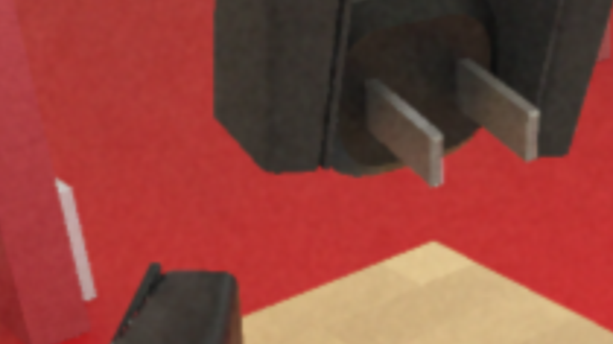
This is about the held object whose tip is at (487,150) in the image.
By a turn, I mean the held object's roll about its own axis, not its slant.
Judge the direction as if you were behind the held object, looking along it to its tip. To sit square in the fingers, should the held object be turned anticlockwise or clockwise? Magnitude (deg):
Anticlockwise, 11 degrees
